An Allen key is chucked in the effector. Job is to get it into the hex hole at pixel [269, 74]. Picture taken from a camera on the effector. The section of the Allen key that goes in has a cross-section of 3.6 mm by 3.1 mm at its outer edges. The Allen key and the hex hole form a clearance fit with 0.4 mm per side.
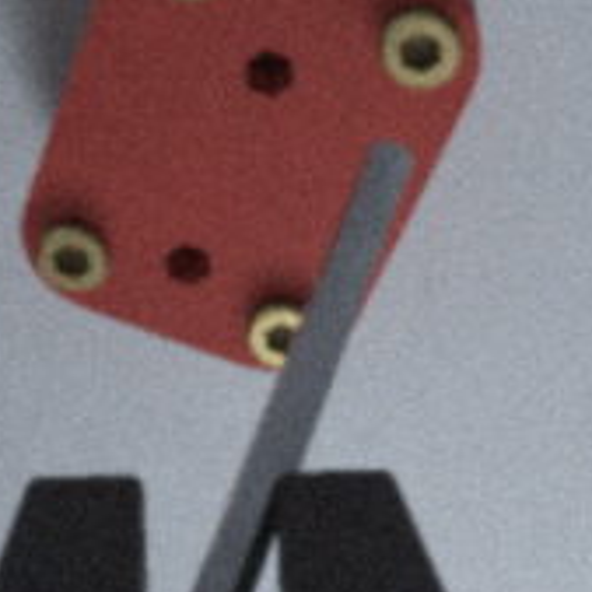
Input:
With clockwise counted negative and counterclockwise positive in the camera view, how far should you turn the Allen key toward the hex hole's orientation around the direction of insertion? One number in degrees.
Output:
-22°

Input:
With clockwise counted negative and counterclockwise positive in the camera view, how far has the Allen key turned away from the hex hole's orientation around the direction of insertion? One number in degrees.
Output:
+22°

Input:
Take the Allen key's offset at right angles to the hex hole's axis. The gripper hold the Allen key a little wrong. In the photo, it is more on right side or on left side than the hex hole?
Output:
Right side

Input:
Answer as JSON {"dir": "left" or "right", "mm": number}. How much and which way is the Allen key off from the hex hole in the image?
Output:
{"dir": "right", "mm": 9.7}

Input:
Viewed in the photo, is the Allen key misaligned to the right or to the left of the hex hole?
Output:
Right

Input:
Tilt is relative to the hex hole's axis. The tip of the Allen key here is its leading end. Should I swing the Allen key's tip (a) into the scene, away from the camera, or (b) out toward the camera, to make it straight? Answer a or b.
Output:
a

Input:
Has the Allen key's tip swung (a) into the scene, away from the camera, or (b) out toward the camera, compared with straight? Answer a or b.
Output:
b

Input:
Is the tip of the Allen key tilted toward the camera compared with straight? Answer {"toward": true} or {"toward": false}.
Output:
{"toward": true}

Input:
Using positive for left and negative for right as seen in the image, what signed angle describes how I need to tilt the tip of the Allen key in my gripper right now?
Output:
15°

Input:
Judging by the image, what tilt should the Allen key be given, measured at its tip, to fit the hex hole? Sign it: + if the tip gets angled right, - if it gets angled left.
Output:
-15°

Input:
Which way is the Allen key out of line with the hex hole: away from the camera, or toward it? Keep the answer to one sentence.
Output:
It is out of line away from the camera.

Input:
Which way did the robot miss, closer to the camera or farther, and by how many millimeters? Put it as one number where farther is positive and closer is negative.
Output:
+1.9 mm
